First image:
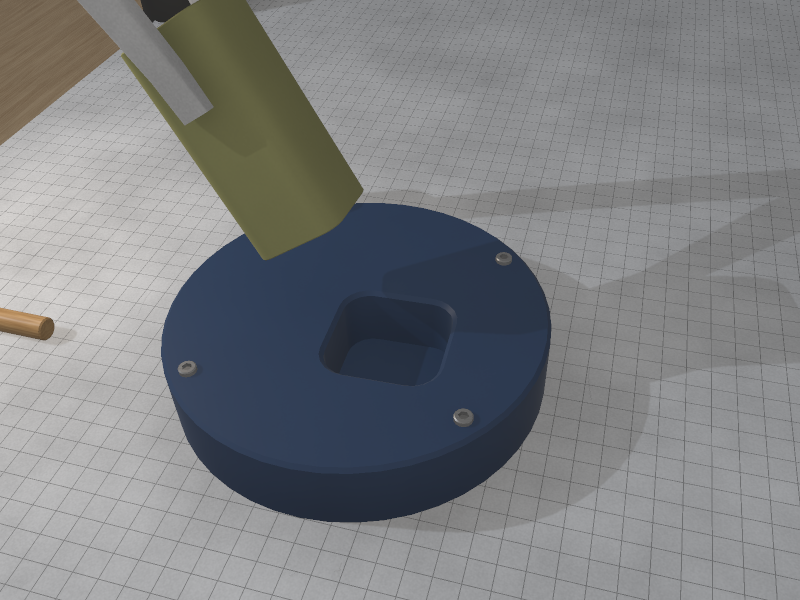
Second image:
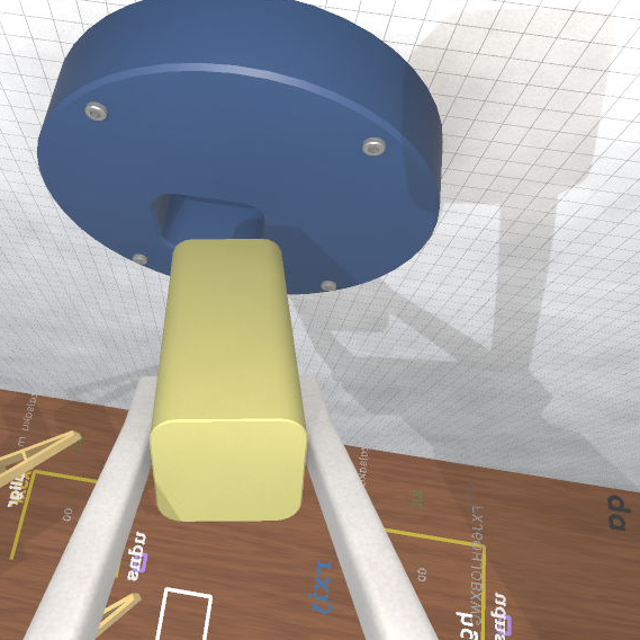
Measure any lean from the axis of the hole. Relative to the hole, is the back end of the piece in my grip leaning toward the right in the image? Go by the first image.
No
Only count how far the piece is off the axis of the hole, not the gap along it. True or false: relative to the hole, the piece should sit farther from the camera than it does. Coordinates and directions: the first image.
False
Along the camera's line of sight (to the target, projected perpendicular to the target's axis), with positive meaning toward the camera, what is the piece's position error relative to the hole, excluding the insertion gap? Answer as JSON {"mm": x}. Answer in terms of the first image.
{"mm": -22}
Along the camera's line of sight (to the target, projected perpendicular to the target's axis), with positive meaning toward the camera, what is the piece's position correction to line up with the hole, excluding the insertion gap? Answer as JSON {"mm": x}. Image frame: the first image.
{"mm": 22}
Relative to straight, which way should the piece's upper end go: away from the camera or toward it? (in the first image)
Its upper end should go toward the camera.
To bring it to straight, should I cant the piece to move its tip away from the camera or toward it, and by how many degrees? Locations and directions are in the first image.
Tip away from the camera, 21.0°
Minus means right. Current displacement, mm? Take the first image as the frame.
22 mm
